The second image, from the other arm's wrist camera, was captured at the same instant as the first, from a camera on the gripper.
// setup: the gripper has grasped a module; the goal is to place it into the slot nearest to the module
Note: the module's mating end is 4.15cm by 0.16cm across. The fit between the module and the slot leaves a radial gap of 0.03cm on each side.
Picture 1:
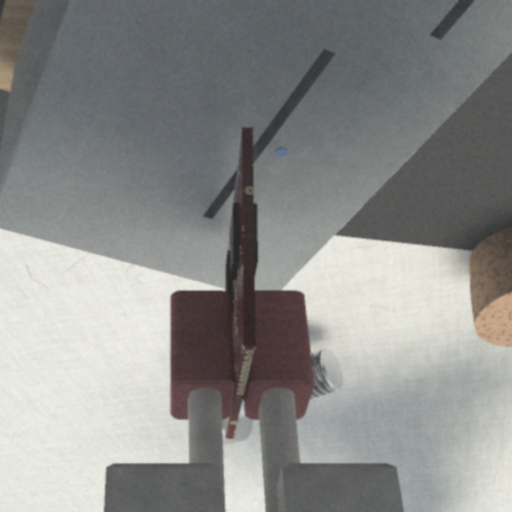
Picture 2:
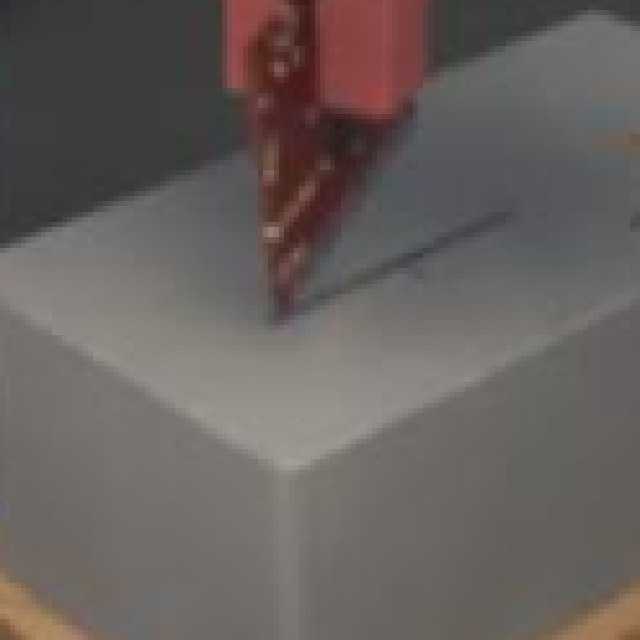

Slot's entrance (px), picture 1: (261, 144)
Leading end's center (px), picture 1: (237, 204)
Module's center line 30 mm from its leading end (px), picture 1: (237, 368)
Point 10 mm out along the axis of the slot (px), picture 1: (264, 188)
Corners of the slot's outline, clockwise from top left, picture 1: (324, 48), (336, 53), (212, 219), (202, 216)
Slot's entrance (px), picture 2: (396, 264)
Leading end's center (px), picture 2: (348, 213)
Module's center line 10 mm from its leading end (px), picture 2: (341, 145)
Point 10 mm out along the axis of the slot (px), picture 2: (396, 193)
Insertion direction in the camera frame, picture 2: [0.04, 0.91, 0.42]
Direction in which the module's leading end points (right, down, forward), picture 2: [0.13, 0.84, 0.52]
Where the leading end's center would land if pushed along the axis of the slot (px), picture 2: (349, 277)
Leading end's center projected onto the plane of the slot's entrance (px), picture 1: (235, 166)
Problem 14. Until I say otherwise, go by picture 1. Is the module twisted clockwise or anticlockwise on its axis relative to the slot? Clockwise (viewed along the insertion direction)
Anticlockwise
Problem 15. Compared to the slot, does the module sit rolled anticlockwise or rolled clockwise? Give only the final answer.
Anticlockwise
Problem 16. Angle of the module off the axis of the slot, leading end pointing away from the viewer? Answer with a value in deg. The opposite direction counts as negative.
-8
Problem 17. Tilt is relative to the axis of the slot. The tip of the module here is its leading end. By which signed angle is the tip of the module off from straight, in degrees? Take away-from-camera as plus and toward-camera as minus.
-8°
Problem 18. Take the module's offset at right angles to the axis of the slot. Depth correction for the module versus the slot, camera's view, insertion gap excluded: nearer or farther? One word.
nearer
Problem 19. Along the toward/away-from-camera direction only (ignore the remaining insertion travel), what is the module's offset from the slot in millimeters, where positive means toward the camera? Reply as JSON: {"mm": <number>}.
{"mm": -5}
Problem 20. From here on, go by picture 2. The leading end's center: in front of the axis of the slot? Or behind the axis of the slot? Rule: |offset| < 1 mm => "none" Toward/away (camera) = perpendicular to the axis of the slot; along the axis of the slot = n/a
In front
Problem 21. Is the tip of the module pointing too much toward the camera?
No
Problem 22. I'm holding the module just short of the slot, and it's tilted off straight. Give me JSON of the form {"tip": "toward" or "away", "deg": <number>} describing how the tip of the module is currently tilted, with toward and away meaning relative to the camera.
{"tip": "away", "deg": 7}
